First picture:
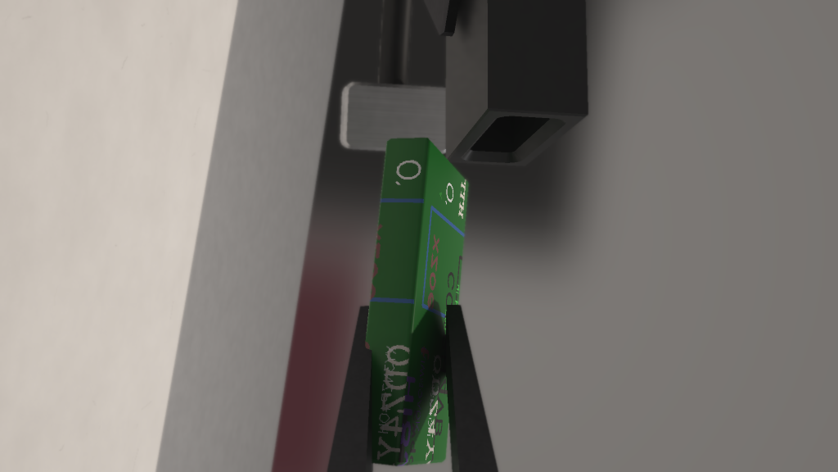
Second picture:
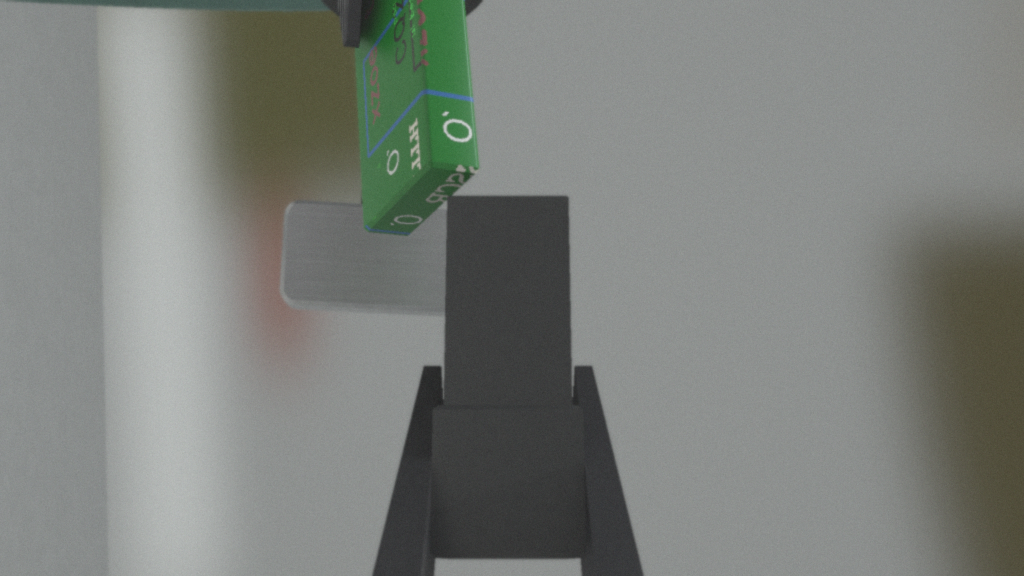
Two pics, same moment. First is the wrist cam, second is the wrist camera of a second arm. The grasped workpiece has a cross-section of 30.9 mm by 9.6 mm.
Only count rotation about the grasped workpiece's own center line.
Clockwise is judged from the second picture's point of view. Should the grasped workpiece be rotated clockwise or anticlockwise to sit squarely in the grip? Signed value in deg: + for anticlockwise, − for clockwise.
+19
